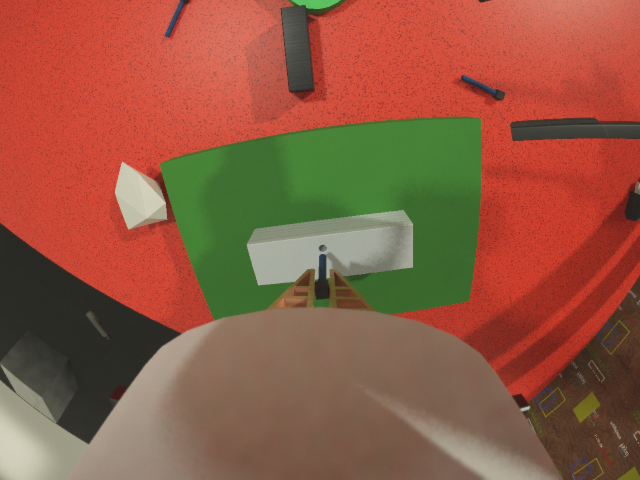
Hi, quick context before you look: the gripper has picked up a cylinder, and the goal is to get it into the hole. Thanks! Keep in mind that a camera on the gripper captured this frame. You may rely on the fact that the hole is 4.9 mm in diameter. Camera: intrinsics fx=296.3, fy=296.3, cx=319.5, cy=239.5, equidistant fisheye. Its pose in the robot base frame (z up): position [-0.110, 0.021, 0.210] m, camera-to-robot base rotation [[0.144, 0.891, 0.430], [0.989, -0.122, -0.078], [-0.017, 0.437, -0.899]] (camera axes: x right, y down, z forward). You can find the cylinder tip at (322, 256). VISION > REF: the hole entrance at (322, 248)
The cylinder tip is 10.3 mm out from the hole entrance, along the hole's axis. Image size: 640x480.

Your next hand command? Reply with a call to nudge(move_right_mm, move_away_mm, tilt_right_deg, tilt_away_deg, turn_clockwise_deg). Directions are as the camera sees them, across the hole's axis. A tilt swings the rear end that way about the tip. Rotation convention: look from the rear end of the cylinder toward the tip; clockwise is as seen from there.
nudge(0.0, 0.2, 0, 0, 0)
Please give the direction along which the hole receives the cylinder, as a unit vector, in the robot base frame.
[0.00, 0.00, -1.00]
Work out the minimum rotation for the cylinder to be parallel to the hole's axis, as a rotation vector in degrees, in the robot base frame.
[0, 0, 0]
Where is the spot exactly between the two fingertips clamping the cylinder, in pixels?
(322, 276)
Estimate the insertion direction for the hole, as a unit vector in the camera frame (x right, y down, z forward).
[0.02, -0.44, 0.90]
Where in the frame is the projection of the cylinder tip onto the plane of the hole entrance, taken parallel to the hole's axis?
(322, 248)
